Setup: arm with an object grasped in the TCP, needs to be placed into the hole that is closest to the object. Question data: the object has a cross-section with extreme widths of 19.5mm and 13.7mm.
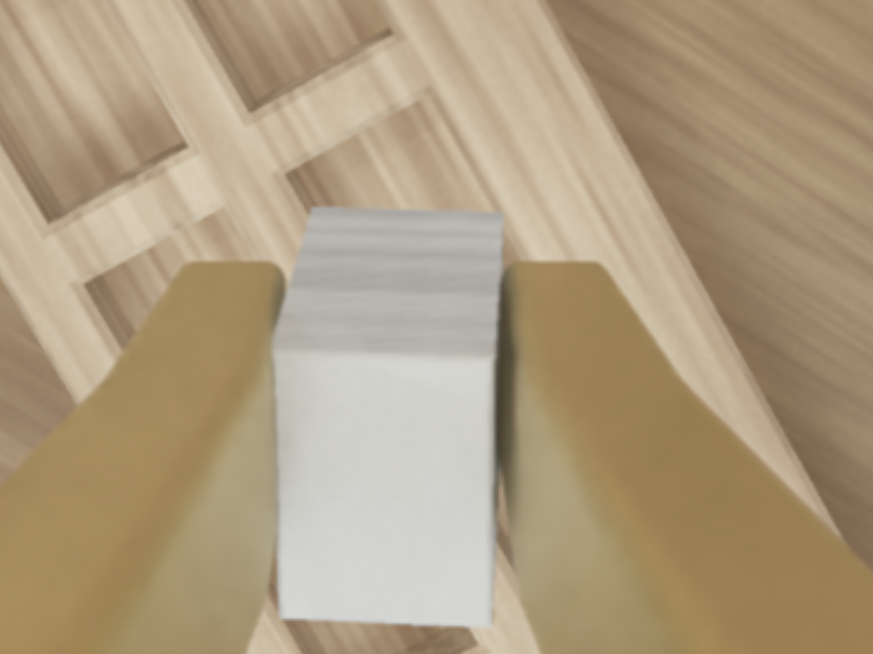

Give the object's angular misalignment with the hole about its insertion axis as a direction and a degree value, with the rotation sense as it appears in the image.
clockwise 29 deg
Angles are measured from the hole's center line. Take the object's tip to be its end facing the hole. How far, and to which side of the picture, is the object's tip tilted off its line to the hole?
4° to the right
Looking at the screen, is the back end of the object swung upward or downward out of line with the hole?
downward
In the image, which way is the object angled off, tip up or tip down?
Tip up
